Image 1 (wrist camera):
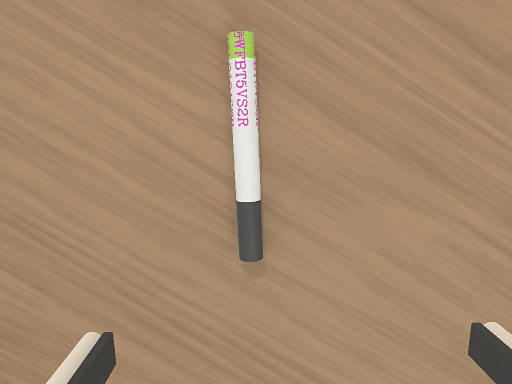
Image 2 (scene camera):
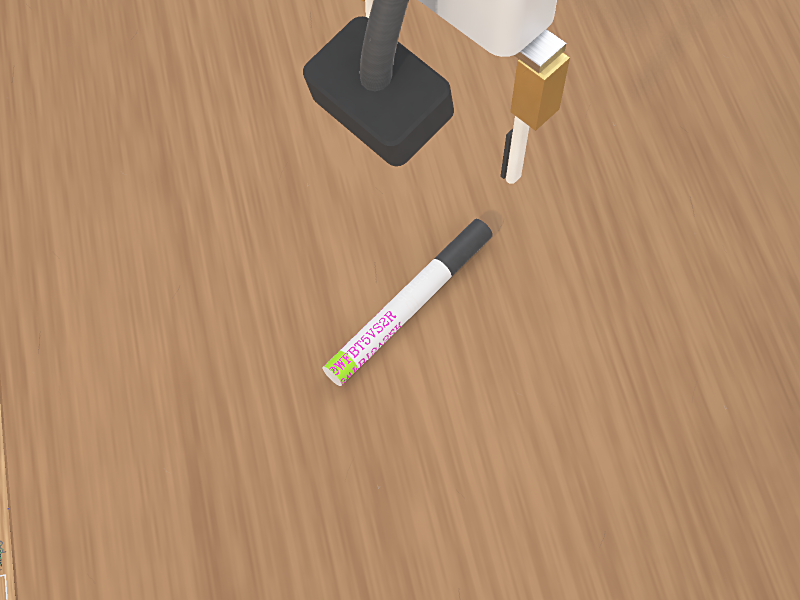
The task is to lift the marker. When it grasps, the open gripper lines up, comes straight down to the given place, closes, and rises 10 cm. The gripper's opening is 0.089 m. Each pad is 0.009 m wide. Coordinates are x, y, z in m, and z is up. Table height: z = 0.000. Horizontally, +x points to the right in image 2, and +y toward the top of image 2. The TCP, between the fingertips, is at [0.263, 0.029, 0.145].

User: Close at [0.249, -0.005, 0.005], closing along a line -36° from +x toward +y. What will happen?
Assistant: It's held firmly, and lifts cleanly.
